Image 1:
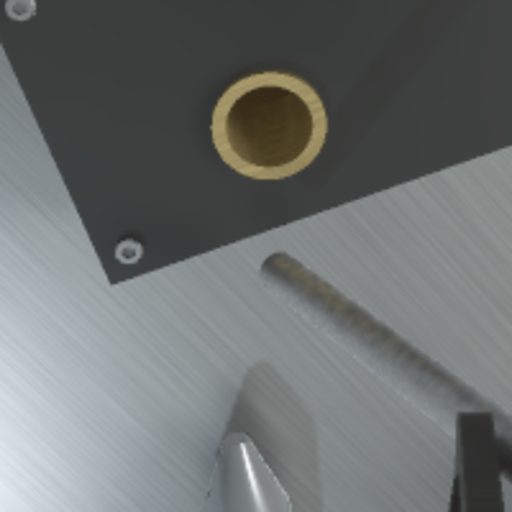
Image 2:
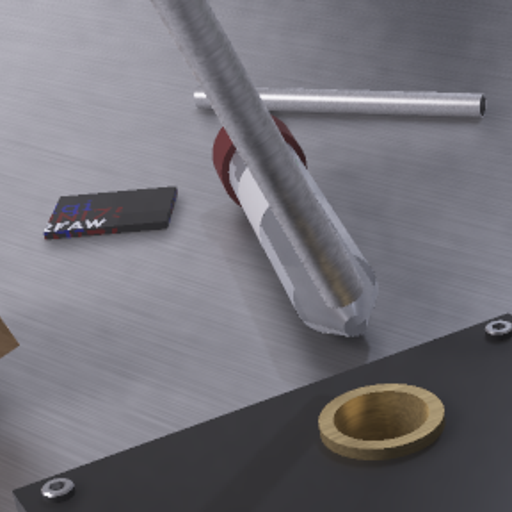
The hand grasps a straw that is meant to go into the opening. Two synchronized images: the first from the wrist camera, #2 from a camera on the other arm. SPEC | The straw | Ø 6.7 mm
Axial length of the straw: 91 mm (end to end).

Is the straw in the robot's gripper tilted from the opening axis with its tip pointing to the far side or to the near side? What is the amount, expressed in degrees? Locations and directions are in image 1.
Far side, 7°
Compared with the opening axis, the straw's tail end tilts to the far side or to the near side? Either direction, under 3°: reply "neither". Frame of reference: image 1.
Near side
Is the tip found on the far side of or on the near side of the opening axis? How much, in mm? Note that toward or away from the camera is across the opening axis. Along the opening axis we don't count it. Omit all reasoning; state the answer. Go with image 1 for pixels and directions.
Far side, 21.6 mm
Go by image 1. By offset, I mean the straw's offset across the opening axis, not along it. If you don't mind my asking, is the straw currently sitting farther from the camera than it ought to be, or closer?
farther
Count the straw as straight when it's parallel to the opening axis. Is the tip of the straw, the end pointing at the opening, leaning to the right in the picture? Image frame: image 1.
No
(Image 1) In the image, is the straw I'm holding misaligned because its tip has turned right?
No
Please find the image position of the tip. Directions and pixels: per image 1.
(278, 271)
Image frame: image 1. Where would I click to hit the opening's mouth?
(269, 126)
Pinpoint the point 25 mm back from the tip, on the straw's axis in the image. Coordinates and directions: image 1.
(342, 319)
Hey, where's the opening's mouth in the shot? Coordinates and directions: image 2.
(381, 415)
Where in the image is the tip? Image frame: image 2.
(344, 293)
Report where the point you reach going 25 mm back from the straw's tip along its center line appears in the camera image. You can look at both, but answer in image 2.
(274, 169)
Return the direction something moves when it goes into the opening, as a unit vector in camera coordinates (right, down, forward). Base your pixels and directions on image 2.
[0.08, 0.82, 0.57]
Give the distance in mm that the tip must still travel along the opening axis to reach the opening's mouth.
10.5 mm
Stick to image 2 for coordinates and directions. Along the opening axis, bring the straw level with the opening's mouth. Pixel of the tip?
(352, 352)
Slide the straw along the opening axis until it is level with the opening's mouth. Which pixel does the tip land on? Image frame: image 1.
(275, 242)
